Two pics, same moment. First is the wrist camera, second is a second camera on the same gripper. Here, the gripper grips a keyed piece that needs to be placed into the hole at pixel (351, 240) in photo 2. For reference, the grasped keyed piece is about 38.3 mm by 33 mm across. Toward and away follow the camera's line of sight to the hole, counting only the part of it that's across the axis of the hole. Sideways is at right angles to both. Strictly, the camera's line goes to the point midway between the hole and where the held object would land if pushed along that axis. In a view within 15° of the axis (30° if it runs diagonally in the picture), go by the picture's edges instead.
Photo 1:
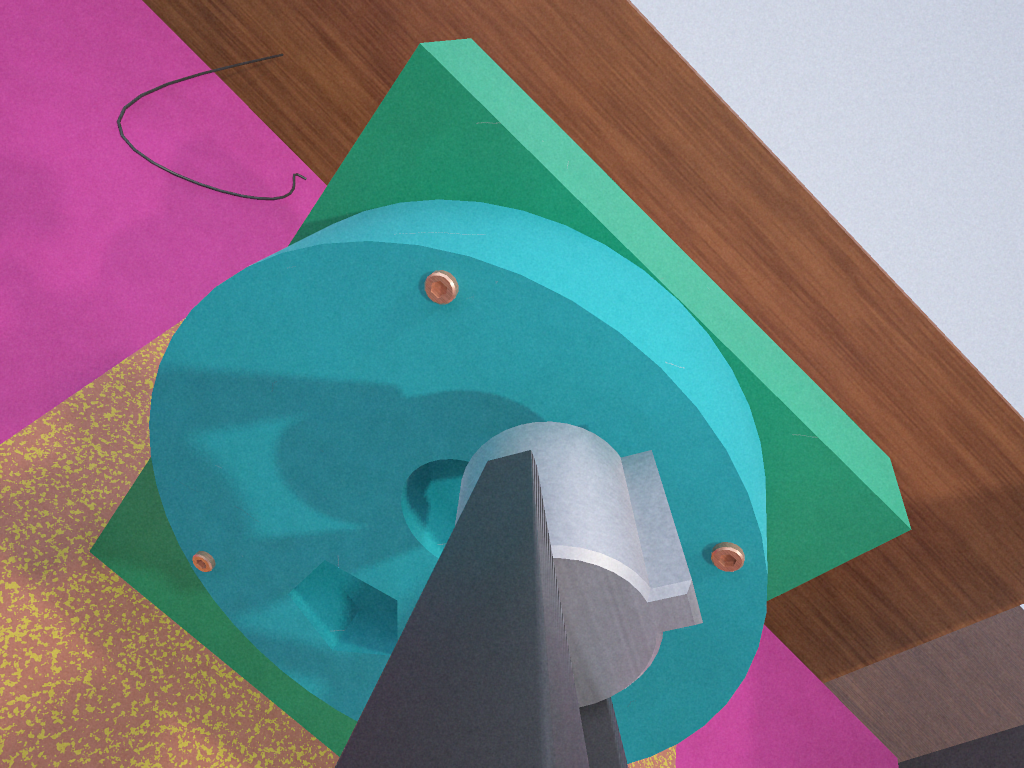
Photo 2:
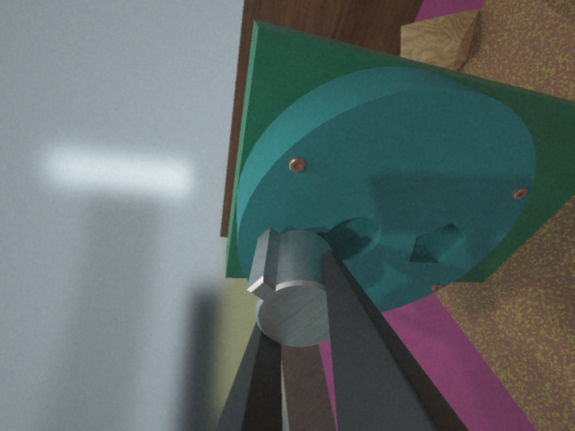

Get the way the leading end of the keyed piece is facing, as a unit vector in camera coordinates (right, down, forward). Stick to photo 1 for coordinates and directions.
[0.02, -0.45, 0.89]

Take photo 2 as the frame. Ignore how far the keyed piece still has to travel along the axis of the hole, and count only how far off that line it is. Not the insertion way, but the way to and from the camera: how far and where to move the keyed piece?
19.5 mm farther from the camera

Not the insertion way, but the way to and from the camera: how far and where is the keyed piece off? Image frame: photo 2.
19.5 mm too close to the camera

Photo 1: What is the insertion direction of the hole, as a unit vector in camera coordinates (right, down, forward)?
[0.30, -0.46, 0.84]

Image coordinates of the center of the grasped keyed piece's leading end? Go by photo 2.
(298, 258)

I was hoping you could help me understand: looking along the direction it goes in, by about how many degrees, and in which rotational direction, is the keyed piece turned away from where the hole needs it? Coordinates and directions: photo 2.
32° clockwise

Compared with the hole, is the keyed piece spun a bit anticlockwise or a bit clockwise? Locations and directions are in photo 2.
clockwise

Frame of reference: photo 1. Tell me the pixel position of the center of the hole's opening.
(465, 518)

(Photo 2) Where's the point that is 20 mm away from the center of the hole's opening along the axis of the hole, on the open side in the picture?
(364, 268)

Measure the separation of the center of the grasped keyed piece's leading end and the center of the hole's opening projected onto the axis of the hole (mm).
16.8 mm

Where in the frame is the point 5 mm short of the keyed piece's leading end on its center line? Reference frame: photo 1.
(546, 507)

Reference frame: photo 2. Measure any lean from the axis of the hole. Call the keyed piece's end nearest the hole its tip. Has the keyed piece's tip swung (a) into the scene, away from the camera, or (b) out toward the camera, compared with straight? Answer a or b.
a

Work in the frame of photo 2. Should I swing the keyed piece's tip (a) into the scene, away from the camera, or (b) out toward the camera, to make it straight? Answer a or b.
b

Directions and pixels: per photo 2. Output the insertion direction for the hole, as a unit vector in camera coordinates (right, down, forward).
[-0.15, -0.64, 0.76]

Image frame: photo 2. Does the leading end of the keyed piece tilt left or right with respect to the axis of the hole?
Right

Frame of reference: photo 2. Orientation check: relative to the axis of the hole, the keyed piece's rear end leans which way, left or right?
Left

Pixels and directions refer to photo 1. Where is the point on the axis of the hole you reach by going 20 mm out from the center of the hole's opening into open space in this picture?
(432, 574)

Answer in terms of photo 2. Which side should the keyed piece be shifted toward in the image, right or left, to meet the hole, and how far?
Right, 29.2 mm

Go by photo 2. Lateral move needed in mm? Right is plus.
29.2 mm

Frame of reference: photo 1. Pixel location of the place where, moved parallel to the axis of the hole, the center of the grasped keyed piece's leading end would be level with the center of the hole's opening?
(565, 446)

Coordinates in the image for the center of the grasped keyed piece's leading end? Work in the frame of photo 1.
(545, 492)

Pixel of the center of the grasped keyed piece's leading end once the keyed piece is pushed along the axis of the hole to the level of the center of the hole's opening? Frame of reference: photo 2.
(292, 234)

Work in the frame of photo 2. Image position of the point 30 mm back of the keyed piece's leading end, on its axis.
(299, 304)

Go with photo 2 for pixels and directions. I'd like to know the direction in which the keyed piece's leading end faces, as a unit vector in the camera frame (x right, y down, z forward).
[0.02, -0.45, 0.89]

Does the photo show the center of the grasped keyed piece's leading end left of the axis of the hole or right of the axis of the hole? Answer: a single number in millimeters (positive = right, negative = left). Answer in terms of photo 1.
12.8

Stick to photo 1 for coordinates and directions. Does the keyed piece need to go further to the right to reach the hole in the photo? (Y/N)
N
